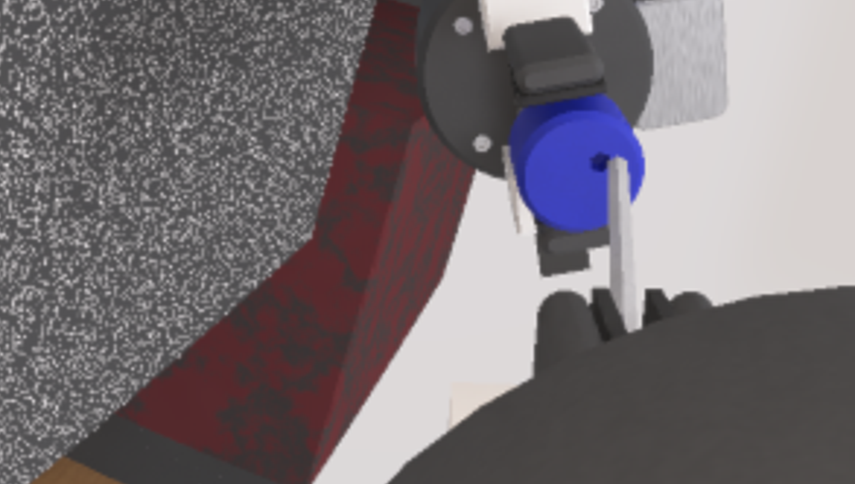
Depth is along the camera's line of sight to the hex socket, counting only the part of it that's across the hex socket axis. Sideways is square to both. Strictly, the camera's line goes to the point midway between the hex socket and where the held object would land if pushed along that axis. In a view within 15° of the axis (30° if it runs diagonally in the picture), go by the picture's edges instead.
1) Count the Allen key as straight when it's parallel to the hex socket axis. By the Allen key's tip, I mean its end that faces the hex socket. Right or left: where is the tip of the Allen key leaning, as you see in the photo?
right

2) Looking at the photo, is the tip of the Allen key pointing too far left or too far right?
It's pointing too far right.

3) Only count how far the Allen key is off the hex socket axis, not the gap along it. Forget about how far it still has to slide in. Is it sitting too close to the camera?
Yes
